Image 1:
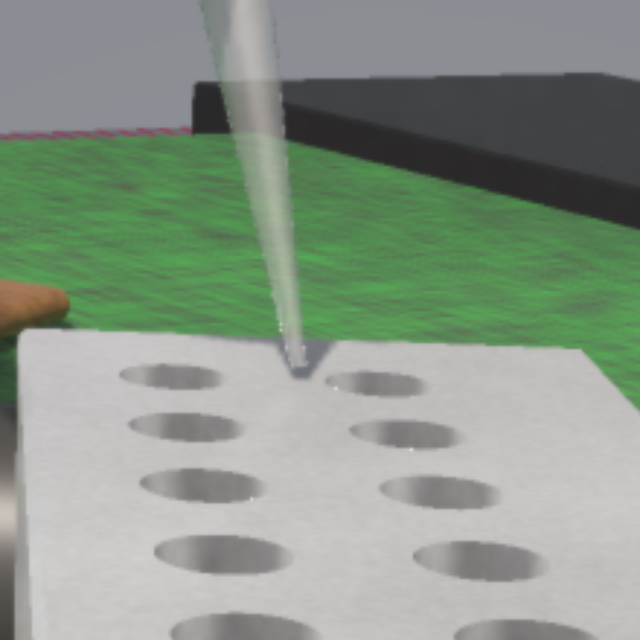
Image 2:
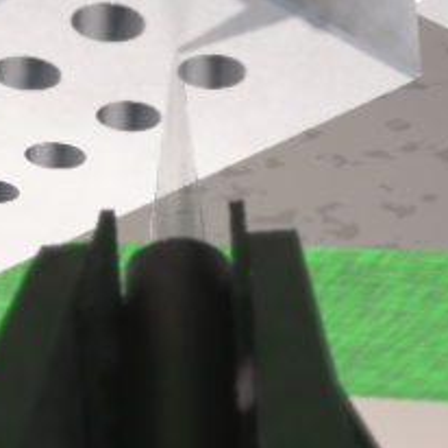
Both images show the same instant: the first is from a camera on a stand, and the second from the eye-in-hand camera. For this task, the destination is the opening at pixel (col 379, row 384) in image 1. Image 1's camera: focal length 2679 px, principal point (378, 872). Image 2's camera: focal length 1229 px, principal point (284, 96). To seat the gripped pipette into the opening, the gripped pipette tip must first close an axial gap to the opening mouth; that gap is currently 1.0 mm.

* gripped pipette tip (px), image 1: (298, 366)
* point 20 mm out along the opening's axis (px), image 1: (397, 110)
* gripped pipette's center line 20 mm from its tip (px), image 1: (252, 95)
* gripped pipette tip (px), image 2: (175, 58)
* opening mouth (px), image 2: (212, 72)
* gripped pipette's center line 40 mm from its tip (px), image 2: (179, 345)
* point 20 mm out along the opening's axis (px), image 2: (209, 230)
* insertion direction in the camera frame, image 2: [-0.01, -0.87, 0.48]
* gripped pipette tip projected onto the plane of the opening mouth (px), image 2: (175, 51)
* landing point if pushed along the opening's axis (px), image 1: (297, 379)
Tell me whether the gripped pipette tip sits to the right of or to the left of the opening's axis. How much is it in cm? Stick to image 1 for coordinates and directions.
left, 0.61 cm
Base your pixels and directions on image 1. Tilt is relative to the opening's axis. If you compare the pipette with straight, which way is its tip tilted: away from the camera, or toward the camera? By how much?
Toward the camera, 14.8 degrees
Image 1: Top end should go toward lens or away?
toward
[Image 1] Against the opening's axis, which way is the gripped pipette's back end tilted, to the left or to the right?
left
